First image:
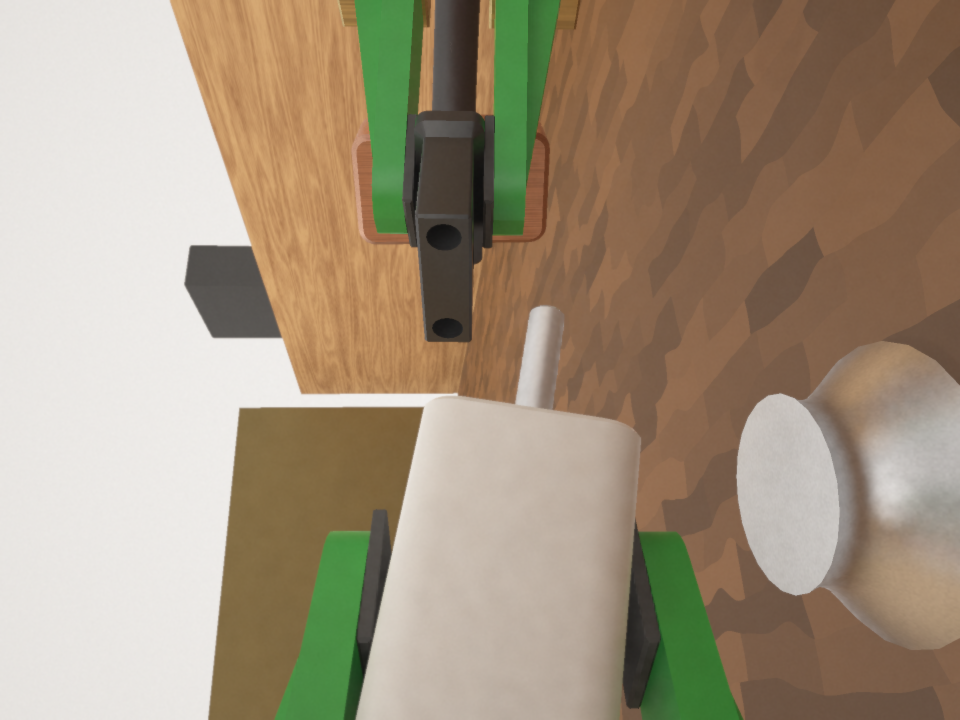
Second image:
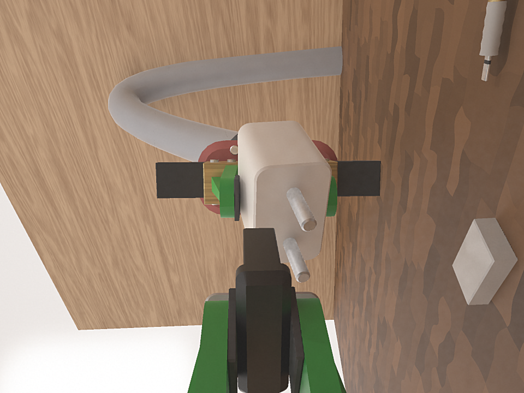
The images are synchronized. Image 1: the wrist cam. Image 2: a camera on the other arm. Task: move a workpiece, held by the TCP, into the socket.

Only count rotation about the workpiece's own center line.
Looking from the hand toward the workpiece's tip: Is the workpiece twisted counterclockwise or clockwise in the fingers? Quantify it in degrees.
1° counterclockwise
